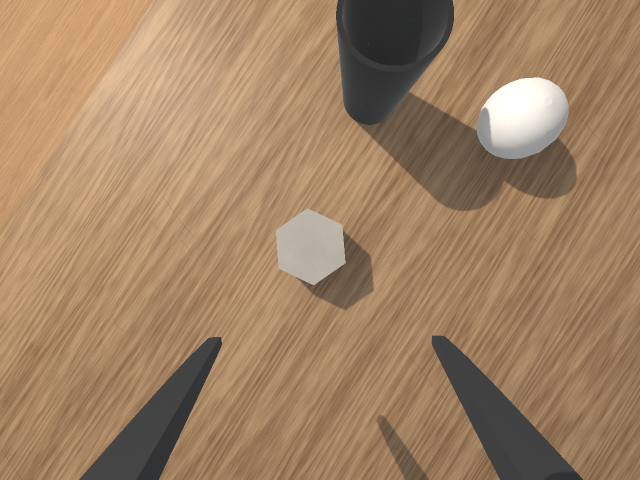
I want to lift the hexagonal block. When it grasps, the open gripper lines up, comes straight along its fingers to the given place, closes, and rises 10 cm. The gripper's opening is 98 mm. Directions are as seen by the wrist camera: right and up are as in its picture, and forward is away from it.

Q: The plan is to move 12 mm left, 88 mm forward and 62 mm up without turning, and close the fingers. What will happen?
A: A finger catches its edge, and pushes it aside.
